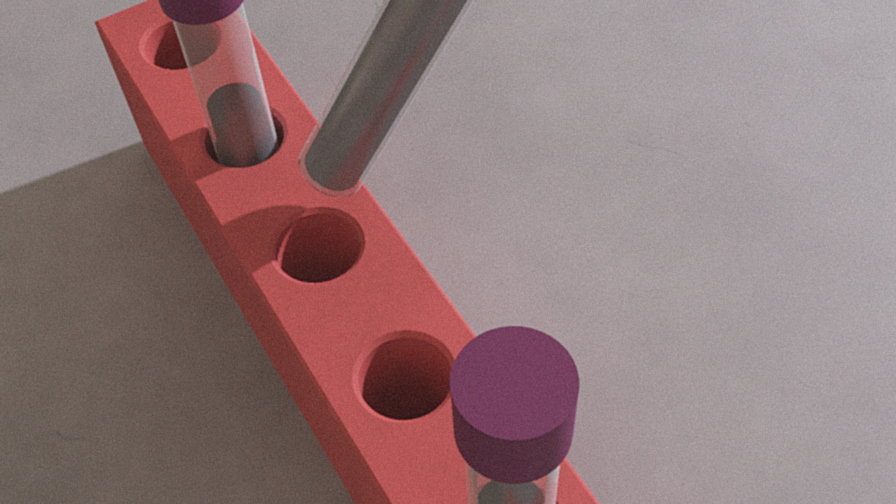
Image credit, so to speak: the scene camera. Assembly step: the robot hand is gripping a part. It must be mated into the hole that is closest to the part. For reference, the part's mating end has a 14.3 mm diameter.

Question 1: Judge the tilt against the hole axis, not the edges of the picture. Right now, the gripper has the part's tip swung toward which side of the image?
Left

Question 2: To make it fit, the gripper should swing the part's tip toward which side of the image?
Right

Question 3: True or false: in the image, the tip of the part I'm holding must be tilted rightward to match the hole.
True

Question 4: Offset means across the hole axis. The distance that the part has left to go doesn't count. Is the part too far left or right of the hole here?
right

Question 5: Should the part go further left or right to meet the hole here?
left

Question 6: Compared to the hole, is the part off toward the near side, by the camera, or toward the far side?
Toward the far side, 10.9 mm.

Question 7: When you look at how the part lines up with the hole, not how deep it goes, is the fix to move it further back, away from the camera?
No
